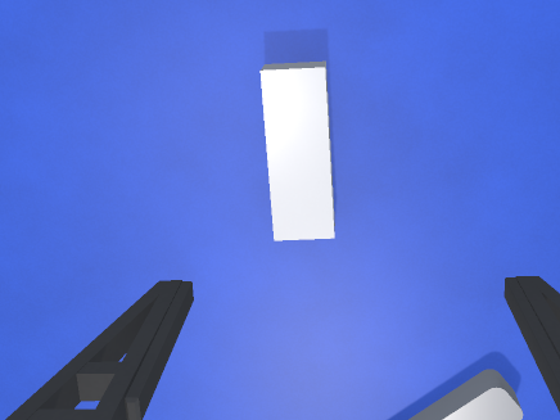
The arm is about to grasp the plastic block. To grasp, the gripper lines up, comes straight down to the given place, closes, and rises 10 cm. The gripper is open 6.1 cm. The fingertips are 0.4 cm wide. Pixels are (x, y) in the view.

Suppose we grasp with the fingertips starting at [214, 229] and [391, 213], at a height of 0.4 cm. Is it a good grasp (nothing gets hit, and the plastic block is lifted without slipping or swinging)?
Yes
